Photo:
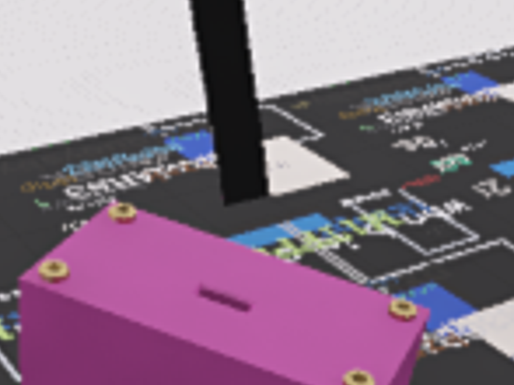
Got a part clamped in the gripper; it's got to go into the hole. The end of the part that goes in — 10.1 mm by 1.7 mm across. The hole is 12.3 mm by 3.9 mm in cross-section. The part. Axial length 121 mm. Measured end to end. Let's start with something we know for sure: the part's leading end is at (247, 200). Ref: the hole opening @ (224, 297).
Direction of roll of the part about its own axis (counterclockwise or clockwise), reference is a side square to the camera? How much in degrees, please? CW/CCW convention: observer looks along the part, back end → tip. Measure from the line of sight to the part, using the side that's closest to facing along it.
Can't tell exactly from this view: somewhere between 11.0 deg clockwise and 22.0 deg counterclockwise. A closer look or another angle would help.
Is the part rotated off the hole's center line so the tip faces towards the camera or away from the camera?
Towards
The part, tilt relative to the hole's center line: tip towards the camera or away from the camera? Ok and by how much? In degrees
Towards, 6.1 deg
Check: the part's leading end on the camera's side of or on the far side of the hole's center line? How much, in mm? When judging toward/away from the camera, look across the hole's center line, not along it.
Camera's side, 1 mm
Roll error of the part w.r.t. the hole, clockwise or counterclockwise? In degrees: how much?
Hard to tell from this view: somewhere between 28.0 deg counterclockwise and 61.0 deg counterclockwise. I'd look again from closer, or from another side.
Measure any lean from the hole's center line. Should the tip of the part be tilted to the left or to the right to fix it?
The tip should be tilted to the left.
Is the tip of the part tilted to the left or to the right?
The tip is tilted to the right.
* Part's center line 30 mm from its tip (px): (223, 49)
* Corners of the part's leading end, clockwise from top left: (223, 205), (269, 194), (270, 195), (224, 206)
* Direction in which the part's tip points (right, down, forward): [0.15, 0.81, 0.56]
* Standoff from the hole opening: 25 mm
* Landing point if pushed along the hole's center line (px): (232, 302)
